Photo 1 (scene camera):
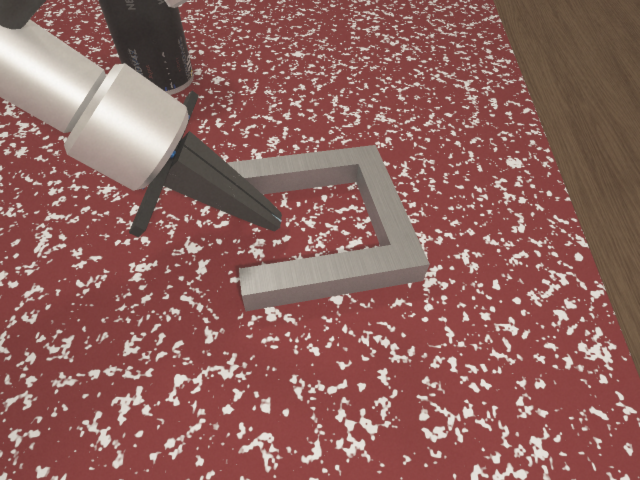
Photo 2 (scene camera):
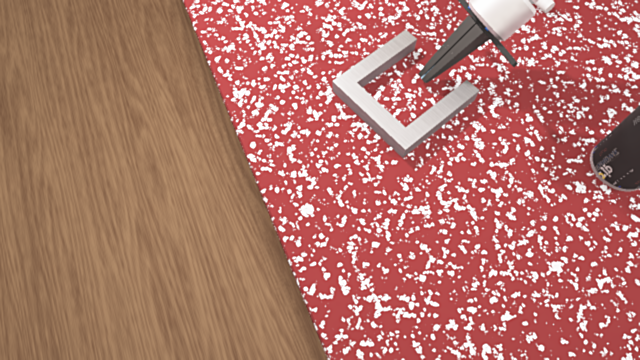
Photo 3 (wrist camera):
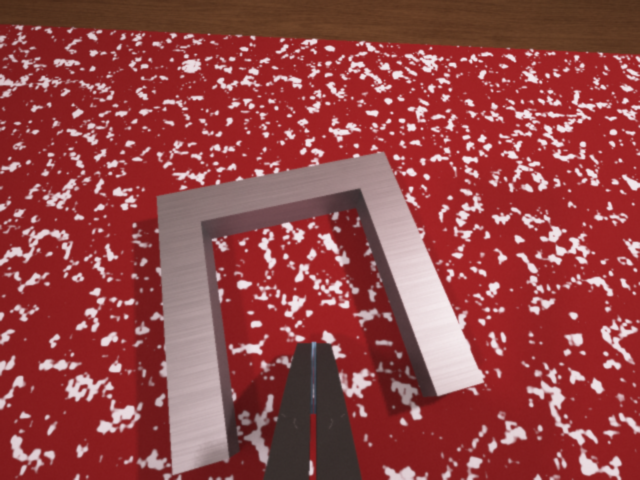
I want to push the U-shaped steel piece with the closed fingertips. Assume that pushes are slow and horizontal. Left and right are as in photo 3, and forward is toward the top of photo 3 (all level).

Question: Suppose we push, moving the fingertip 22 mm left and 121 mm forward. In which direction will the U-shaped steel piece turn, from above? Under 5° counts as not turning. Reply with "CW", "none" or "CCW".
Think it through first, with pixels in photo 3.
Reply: The push goes from (313, 346) to (279, 141).
In photo 3, it goes mostly up.
The center of mass is at (296, 261).
The push's line passes through the center of mass.
Pushing up, through the center of mass, slides it with almost no turn.
Answer: none
